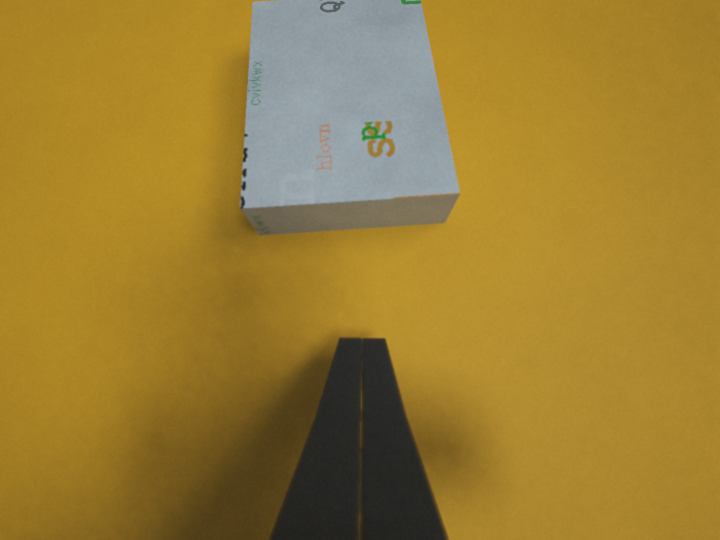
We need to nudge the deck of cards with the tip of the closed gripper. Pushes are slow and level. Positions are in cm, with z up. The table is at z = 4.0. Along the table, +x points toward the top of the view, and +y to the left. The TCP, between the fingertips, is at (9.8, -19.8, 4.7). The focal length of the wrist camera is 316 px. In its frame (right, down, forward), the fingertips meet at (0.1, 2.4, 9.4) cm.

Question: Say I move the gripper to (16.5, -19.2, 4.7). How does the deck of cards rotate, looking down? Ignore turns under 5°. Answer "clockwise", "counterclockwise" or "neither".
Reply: neither
